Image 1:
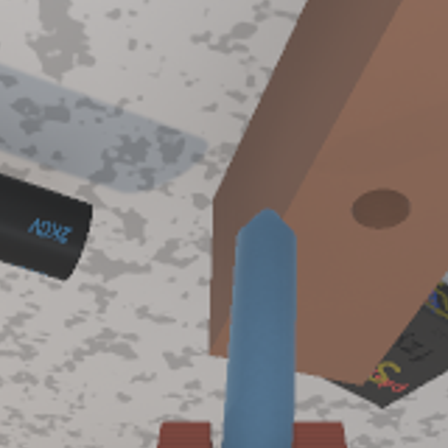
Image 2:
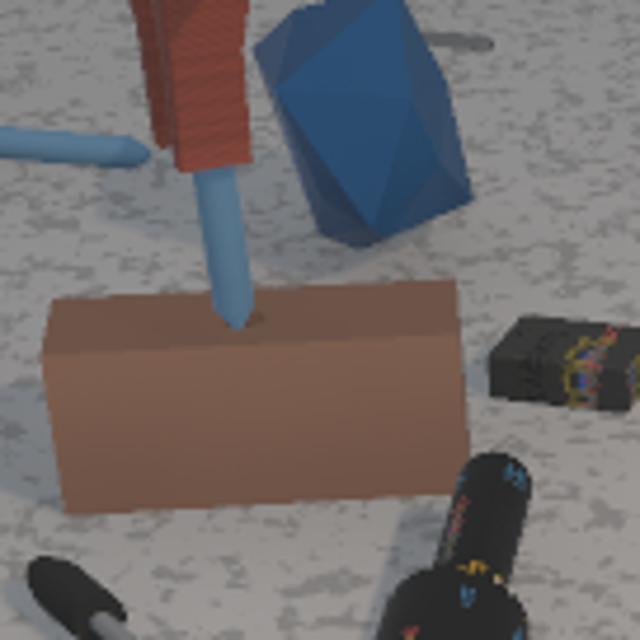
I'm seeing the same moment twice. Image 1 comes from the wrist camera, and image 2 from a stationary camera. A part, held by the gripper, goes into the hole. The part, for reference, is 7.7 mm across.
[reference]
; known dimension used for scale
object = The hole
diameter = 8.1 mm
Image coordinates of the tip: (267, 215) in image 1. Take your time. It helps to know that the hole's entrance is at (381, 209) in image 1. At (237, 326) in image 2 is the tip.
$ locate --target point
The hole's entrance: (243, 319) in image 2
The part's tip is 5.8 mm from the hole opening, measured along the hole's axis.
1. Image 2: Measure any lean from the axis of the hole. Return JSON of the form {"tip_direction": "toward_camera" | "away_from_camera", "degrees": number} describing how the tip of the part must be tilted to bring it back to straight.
{"tip_direction": "toward_camera", "degrees": 3}
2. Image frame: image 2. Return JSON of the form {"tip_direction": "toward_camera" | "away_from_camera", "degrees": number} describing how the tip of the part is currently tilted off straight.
{"tip_direction": "away_from_camera", "degrees": 3}
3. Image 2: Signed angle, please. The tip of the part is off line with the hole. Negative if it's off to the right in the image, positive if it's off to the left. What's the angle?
-2°
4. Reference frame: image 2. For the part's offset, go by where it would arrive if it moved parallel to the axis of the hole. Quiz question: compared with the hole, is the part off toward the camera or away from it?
Toward it
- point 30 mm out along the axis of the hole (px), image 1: (403, 398)
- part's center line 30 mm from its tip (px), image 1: (259, 411)
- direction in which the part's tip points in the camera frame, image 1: [0.04, -0.67, 0.74]
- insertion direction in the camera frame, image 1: [0.00, -0.70, 0.72]
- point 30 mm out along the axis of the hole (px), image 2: (226, 172)
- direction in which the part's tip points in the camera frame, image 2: [0.00, 0.81, 0.58]
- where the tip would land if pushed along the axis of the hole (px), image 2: (241, 355)
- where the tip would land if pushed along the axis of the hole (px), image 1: (267, 182)
